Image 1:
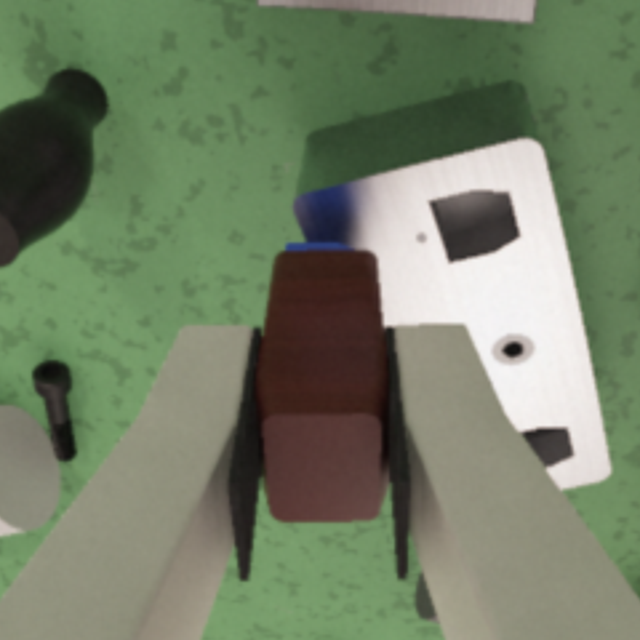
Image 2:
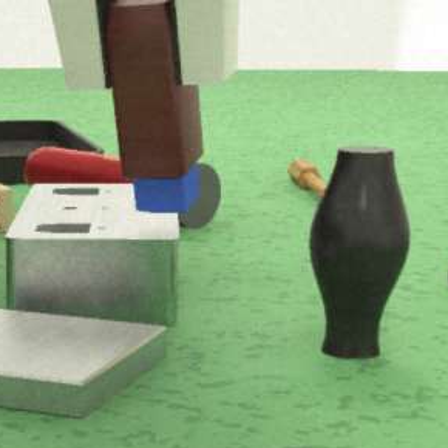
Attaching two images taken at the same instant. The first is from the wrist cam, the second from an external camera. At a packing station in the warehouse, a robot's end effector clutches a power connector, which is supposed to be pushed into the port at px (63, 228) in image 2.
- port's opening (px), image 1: [477, 224]
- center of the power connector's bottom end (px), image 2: [167, 204]

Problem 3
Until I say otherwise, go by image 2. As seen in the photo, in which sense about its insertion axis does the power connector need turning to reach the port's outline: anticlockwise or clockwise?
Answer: anticlockwise

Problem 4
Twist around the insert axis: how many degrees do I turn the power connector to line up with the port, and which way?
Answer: 17°, counterclockwise

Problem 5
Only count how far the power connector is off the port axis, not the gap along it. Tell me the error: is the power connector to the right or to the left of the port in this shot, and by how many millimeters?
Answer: To the right, 25.5 millimeters
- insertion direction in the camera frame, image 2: [0.01, 0.94, 0.34]
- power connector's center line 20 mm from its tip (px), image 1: [326, 341]
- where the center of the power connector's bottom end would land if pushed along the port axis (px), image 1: [330, 256]
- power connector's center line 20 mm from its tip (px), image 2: [159, 123]

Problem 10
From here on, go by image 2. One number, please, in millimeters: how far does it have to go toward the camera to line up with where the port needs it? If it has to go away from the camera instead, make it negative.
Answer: -1.1 mm

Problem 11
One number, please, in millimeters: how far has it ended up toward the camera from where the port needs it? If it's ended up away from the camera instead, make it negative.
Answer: +1.1 mm
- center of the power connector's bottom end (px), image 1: [327, 278]

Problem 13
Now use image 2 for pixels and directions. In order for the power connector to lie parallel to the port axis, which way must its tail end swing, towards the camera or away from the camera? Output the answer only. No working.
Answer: away

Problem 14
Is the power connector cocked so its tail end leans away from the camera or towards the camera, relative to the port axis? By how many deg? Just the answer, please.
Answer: 9 degrees towards
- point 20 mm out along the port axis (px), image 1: [485, 301]
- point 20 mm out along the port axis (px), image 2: [63, 146]

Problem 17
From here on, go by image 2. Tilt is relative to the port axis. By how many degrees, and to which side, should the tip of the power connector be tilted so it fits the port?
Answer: 7° to the left

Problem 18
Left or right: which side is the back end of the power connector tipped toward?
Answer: Left
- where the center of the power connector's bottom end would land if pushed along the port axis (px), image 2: [166, 229]
